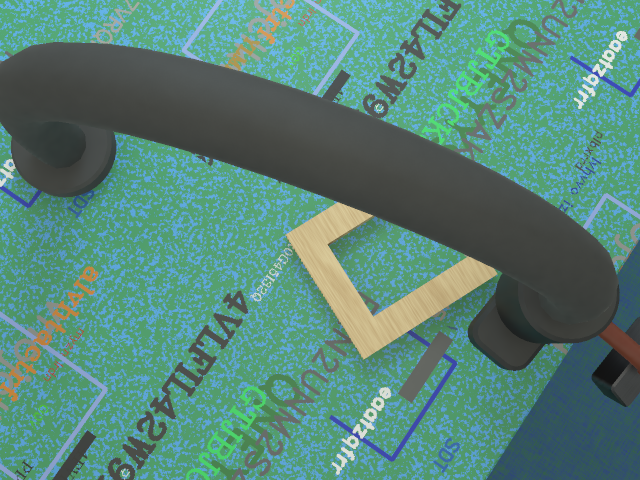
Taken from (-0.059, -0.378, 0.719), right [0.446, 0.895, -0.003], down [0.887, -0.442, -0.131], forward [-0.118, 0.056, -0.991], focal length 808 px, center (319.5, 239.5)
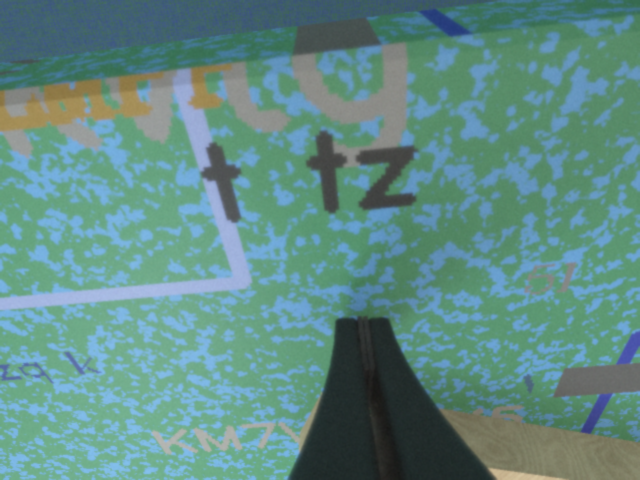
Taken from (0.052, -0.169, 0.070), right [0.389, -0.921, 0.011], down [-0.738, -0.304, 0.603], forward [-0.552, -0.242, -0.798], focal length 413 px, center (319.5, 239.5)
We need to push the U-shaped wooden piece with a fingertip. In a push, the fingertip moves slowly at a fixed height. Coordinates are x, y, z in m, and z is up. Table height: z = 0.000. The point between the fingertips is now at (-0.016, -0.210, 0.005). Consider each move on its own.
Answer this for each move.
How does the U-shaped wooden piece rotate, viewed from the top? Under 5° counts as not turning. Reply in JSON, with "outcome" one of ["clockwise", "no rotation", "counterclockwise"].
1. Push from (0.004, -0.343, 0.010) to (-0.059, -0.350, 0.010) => {"outcome": "clockwise"}
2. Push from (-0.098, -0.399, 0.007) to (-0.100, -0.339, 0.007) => {"outcome": "no rotation"}
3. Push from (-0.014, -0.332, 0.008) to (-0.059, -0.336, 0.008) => {"outcome": "clockwise"}
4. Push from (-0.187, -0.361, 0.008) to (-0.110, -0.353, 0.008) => {"outcome": "counterclockwise"}
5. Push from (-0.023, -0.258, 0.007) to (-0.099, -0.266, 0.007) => {"outcome": "counterclockwise"}
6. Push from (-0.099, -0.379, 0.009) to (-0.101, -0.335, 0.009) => {"outcome": "no rotation"}
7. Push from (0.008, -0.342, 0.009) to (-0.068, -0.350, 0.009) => {"outcome": "clockwise"}
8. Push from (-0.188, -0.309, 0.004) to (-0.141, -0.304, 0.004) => {"outcome": "no rotation"}
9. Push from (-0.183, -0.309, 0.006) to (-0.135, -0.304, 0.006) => {"outcome": "no rotation"}
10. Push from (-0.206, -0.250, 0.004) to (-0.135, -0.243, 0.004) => {"outcome": "clockwise"}
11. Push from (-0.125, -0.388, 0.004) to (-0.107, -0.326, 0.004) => {"outcome": "no rotation"}
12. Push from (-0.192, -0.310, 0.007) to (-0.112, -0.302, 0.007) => {"outcome": "no rotation"}
